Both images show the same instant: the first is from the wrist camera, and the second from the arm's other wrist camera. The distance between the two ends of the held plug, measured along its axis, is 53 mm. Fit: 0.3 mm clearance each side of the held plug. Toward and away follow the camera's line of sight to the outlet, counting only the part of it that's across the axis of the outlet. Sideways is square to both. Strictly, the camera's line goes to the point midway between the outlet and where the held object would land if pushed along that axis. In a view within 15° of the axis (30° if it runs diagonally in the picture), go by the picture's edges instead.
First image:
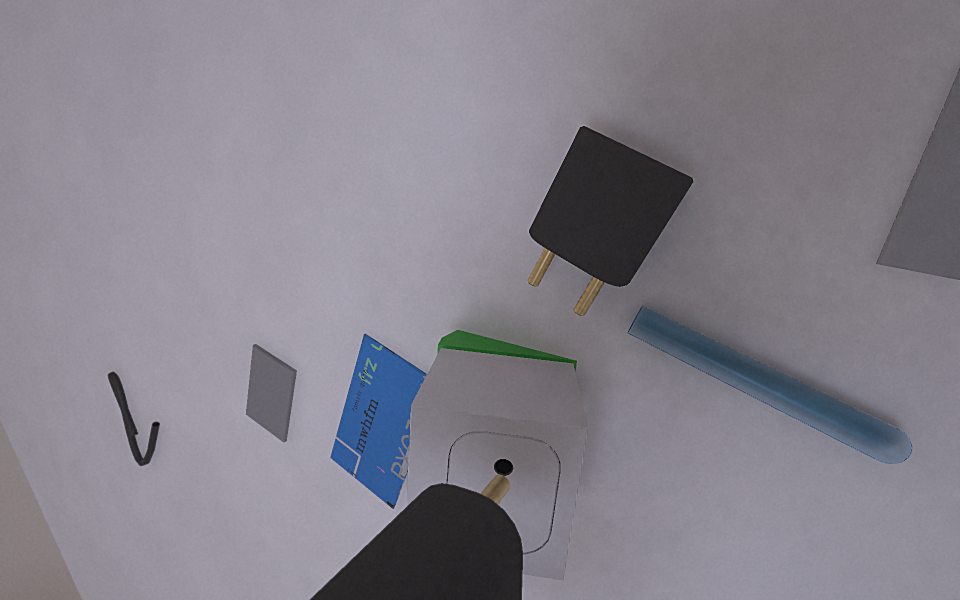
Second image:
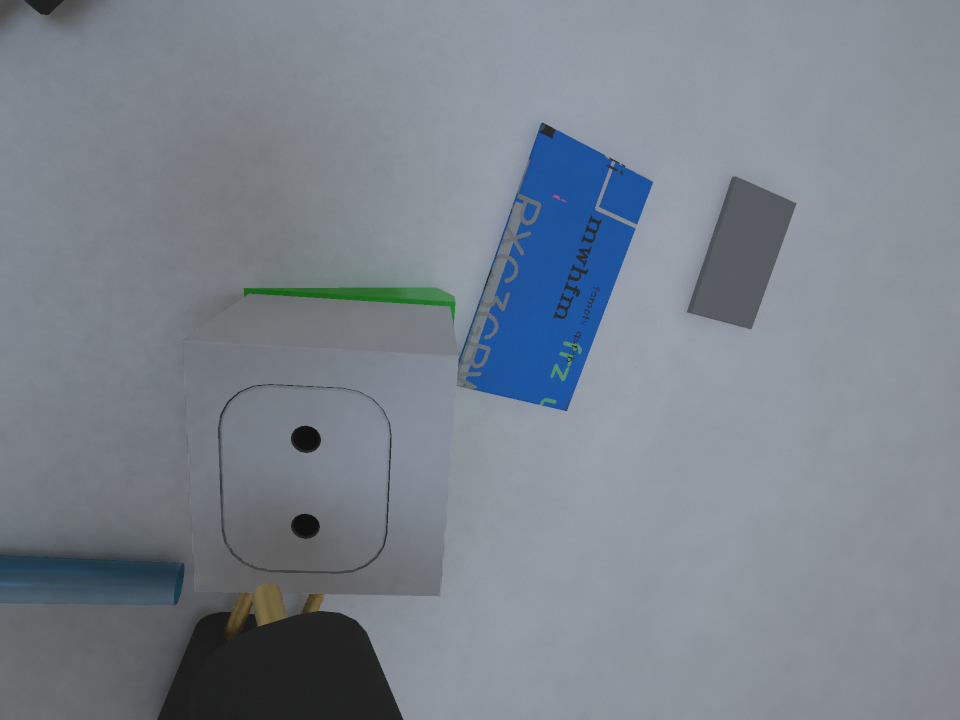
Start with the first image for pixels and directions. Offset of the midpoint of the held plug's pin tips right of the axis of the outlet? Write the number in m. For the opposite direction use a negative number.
0.001

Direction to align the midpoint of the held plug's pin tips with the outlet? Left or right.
left

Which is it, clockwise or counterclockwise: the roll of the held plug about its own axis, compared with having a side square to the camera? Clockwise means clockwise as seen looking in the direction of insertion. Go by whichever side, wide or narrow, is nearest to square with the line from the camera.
counterclockwise

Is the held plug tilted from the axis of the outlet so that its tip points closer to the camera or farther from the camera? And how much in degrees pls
farther, 2 degrees

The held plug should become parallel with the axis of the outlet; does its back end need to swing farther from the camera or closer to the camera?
farther

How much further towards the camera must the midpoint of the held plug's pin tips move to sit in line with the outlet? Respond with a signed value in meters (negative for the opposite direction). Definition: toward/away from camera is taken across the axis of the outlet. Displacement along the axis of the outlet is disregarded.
-0.014

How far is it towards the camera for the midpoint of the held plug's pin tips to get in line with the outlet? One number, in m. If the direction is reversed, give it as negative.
-0.014

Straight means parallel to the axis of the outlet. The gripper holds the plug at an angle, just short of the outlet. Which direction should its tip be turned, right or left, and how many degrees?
Left, 21 degrees

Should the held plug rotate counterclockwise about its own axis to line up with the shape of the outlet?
no

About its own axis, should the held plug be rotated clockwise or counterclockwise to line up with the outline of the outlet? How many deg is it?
clockwise, 5 degrees

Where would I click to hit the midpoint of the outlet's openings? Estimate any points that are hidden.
(500, 494)

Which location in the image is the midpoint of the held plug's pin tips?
(501, 519)

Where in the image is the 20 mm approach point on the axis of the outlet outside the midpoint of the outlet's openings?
(495, 547)

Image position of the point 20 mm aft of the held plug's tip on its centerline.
(459, 580)

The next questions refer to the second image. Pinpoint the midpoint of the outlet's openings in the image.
(305, 483)

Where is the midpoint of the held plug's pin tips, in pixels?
(272, 639)

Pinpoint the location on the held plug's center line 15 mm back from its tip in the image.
(288, 711)

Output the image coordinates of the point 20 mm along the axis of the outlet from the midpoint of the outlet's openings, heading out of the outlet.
(284, 540)

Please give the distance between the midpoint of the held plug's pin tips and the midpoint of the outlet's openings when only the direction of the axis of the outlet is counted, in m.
0.027 m

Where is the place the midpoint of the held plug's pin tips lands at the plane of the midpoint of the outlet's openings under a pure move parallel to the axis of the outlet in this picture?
(302, 547)

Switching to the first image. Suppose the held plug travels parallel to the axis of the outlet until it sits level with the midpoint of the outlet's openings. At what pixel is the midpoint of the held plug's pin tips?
(507, 452)
